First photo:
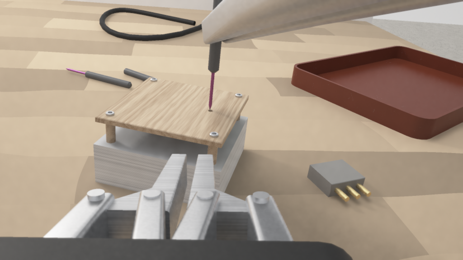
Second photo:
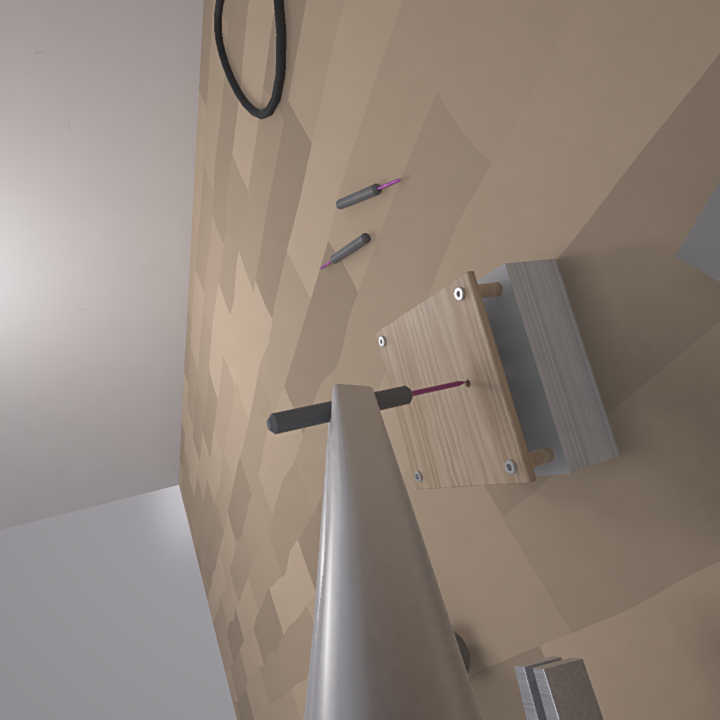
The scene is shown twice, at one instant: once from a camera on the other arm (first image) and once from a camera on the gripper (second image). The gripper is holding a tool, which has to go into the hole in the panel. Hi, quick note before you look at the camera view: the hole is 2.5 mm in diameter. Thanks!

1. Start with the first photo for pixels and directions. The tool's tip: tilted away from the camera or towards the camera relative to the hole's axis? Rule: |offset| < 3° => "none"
none
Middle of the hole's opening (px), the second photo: (467, 383)
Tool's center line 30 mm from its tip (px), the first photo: (214, 58)
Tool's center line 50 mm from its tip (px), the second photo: (332, 411)
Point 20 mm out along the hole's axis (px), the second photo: (418, 394)
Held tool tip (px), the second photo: (465, 381)
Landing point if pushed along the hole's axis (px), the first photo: (209, 109)
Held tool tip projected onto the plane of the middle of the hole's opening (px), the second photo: (465, 381)
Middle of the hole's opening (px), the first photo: (210, 110)
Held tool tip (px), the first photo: (209, 109)

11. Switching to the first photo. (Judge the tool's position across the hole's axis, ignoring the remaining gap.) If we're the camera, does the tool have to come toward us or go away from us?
toward us
